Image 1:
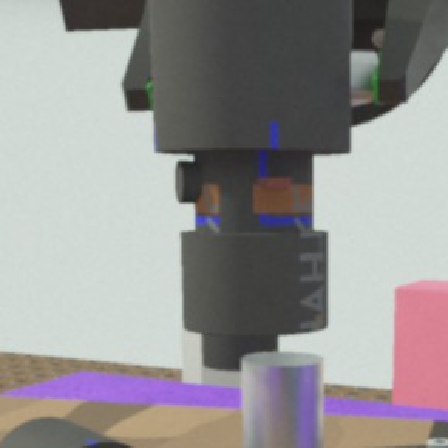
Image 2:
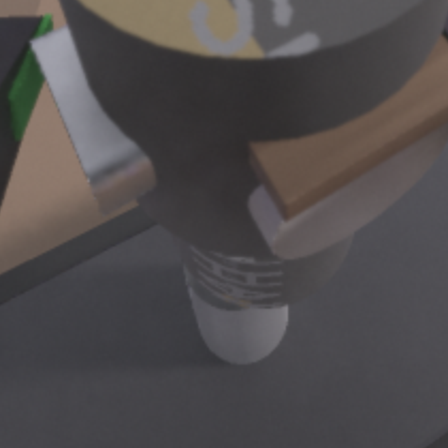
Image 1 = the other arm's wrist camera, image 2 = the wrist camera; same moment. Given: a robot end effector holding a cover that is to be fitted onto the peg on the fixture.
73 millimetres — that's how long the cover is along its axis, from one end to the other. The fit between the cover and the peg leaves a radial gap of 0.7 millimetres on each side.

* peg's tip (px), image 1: (283, 358)
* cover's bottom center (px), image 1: (256, 327)
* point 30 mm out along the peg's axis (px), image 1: (283, 208)
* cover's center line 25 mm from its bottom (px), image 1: (254, 198)
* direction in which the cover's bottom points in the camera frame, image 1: [0.00, 0.98, 0.18]
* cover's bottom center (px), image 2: (262, 204)
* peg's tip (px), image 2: (234, 250)
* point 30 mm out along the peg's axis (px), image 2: (223, 163)
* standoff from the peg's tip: 6.9 mm
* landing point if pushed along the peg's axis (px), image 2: (263, 222)
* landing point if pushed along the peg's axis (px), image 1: (256, 361)
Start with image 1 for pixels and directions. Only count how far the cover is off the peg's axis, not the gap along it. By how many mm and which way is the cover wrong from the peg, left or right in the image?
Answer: 5.4 mm left
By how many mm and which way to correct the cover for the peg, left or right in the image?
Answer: 5.4 mm right
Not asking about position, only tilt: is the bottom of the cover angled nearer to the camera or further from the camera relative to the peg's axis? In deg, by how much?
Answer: 1.0° nearer
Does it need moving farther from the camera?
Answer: Yes.
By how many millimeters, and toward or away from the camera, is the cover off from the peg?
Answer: 3.0 mm toward the camera.
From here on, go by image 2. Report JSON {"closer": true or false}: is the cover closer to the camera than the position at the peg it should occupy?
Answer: {"closer": false}
